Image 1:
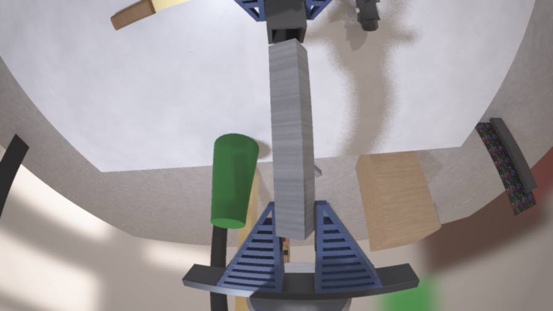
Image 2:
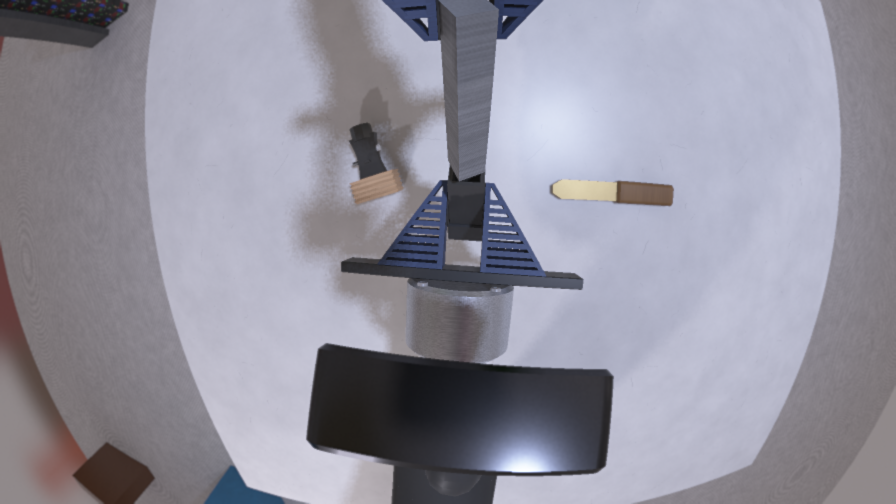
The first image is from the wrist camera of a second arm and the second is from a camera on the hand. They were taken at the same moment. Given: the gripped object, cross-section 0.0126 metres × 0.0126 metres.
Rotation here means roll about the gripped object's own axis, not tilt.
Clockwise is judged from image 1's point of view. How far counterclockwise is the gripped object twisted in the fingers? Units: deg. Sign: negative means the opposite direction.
21
